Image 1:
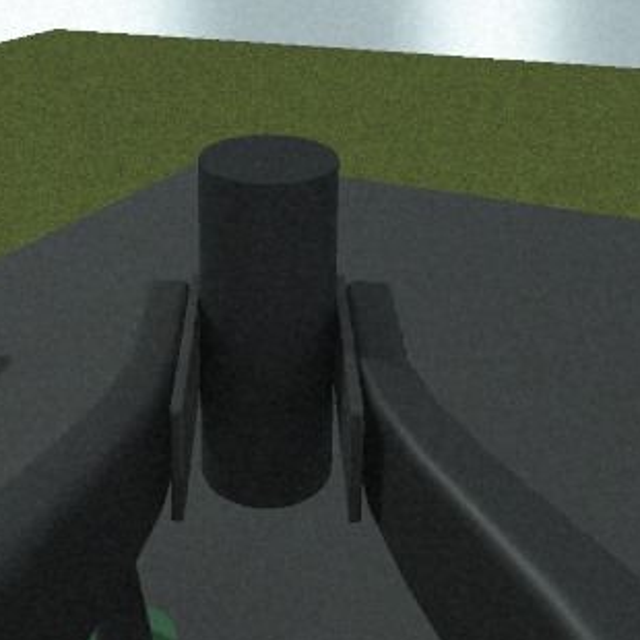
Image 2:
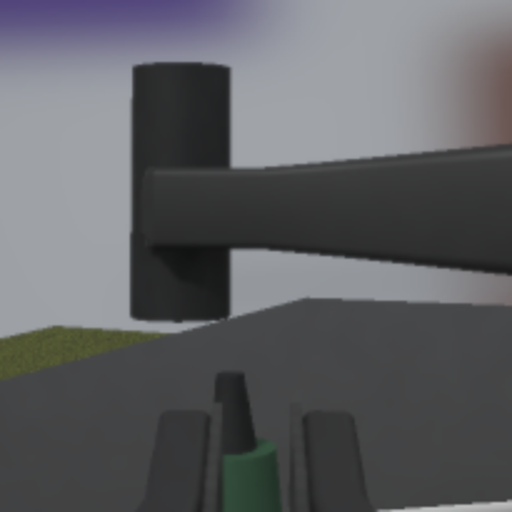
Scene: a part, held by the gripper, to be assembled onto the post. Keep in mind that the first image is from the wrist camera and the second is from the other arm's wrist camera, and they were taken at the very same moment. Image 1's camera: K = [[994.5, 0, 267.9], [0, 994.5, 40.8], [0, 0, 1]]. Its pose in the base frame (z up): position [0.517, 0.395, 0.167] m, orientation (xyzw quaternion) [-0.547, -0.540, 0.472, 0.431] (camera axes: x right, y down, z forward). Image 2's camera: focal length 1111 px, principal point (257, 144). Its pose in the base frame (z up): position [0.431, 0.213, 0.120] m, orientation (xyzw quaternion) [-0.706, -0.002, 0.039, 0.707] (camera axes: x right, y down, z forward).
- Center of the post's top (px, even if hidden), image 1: (117, 562)
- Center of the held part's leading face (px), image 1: (266, 465)
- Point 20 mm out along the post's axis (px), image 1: (103, 403)
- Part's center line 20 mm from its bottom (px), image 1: (267, 317)
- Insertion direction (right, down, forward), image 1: [0.05, 0.98, 0.18]
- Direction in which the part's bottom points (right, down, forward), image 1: [-0.01, 0.97, 0.24]
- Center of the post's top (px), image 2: (229, 373)
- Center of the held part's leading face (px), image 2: (180, 317)
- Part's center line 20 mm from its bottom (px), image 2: (181, 192)
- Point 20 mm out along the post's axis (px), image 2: (222, 234)
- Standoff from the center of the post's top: 5.8 mm
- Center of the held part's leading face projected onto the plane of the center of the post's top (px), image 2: (182, 353)
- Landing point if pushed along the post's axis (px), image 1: (268, 507)

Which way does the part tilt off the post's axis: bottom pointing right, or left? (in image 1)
Left

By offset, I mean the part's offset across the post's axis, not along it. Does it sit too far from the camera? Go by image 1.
Yes.

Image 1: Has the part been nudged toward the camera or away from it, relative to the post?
Away from it

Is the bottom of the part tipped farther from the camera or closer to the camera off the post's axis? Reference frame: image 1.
Farther
